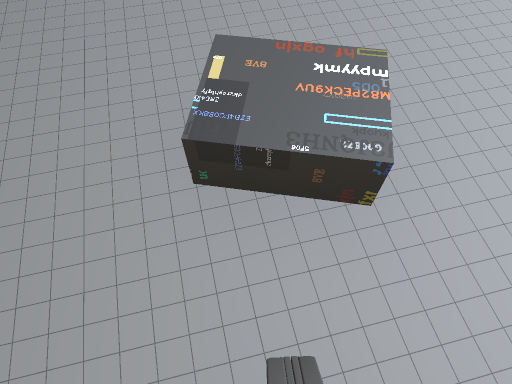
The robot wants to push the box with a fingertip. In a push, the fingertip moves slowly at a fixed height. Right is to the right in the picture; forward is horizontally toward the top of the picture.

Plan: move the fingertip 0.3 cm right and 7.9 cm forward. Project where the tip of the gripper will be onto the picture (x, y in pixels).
(288, 145)

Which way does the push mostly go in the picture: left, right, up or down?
up

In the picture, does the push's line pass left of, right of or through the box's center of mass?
Through it

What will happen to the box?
It slides along with almost no turn.

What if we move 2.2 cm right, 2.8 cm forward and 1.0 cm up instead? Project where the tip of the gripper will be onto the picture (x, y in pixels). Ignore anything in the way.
(363, 257)

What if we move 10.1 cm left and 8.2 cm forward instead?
(29, 139)

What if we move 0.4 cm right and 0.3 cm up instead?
(306, 361)
